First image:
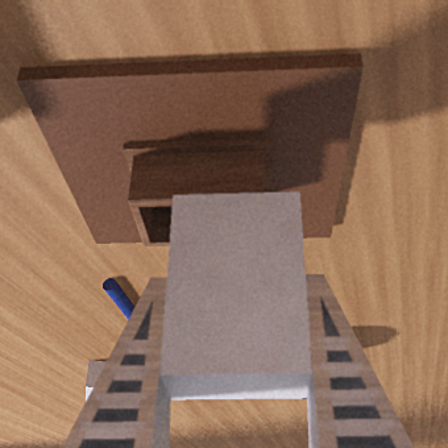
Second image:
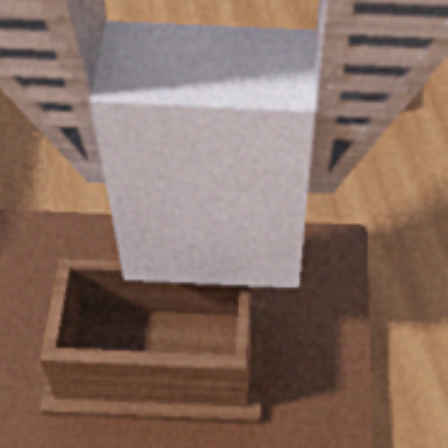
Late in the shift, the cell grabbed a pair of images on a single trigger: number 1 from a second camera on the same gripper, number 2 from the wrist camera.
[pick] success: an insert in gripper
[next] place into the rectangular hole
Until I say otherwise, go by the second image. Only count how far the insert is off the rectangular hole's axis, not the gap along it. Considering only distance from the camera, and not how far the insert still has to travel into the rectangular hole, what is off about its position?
It is too far from the camera

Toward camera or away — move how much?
7.5 mm toward the camera.

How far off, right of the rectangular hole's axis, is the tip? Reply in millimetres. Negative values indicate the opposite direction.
10.6

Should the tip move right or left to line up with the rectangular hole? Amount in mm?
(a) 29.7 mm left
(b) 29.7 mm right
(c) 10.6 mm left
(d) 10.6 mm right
c

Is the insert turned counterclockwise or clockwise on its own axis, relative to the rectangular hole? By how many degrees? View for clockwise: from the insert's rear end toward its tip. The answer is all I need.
0°
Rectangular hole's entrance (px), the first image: [200, 224]
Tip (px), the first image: [237, 213]
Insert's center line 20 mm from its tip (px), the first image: [237, 294]
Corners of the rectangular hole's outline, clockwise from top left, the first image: [138, 207], [256, 203], [257, 240], [150, 242]
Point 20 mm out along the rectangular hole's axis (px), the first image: [197, 298]
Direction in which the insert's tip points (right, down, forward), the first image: [0.00, -0.89, 0.46]
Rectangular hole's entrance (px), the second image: [150, 310]
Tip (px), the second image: [214, 246]
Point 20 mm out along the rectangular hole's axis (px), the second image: [138, 236]
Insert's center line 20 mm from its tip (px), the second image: [211, 164]
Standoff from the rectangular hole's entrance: 4.5 mm
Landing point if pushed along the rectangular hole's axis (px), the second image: [215, 262]
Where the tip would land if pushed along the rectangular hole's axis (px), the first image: [237, 197]

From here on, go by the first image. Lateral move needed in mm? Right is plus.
-8.3 mm

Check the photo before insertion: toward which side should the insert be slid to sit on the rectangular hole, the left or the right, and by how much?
The left, 8.3 mm
